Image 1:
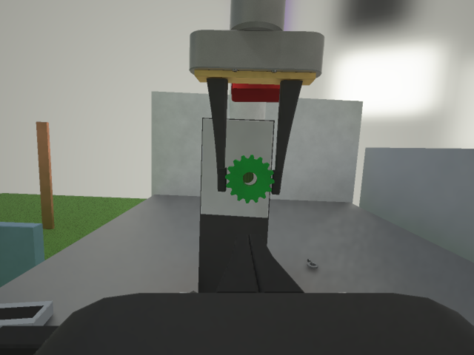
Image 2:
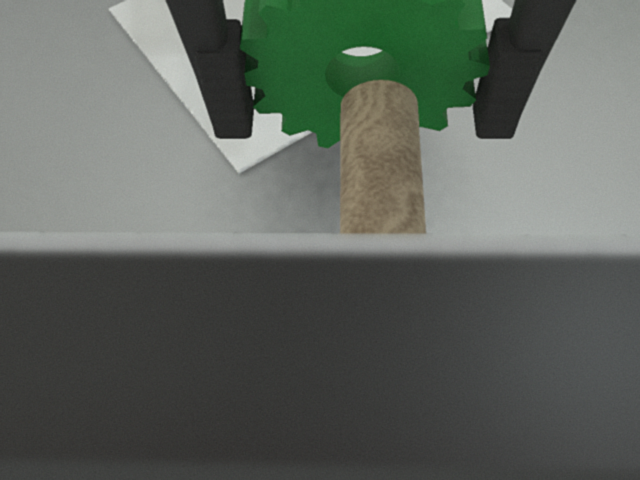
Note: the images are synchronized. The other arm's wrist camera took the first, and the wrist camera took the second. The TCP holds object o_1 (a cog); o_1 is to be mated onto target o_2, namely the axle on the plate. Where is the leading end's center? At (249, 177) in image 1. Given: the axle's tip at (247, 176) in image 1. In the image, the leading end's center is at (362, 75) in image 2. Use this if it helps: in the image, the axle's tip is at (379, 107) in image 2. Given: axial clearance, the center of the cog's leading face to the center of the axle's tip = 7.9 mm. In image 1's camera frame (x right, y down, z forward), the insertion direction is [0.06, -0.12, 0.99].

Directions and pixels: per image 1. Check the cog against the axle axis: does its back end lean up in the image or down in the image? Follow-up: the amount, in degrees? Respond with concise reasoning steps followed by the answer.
Leading end at (249, 177)
10 mm back along its center line: (249, 179)
If it were straight, that would be at (249, 179)
The difference has a component of 0.0 px down in the image
At about 1.06 px/mm, that's 0.0 / 1.06 = 0.0 mm
Its back end leans asin(0.0 / 10) = 0° that way
Answer: 0 deg

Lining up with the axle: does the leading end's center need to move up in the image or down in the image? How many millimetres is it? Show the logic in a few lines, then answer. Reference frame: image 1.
Leading end at (249, 177), axle at (247, 176)
Gap along the axis ≈ 7.9 mm
Pushed straight on, it lands at (249, 176)
Its miss has a component of 0.5 px down in the image
Scale that way ≈ 0.99 px/mm
Offset = 0.5 / 0.99 = 0.5 mm
Answer: up, 0.5 mm

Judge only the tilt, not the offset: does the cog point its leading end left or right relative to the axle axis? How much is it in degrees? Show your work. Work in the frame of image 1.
Leading end at (249, 177)
10 mm back along its center line: (249, 179)
If it were straight, that would be at (249, 179)
The difference has a component of 0.0 px left
At about 1.08 px/mm, that's 0.0 / 1.08 = 0.0 mm
Its back end leans asin(0.0 / 10) = 0° that way
Answer: 0 deg
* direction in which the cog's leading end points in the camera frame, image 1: [0.06, -0.12, 0.99]
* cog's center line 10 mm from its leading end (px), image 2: (361, 35)
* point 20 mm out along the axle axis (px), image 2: (376, 26)
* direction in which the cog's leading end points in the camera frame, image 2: [-0.02, 0.87, -0.50]
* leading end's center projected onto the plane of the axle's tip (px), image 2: (363, 108)

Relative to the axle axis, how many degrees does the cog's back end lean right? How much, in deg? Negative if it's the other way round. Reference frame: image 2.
0

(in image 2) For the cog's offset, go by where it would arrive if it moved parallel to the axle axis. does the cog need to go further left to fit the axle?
no

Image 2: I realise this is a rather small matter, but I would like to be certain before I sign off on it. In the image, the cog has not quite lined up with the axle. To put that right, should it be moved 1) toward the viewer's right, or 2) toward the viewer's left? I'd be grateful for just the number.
1
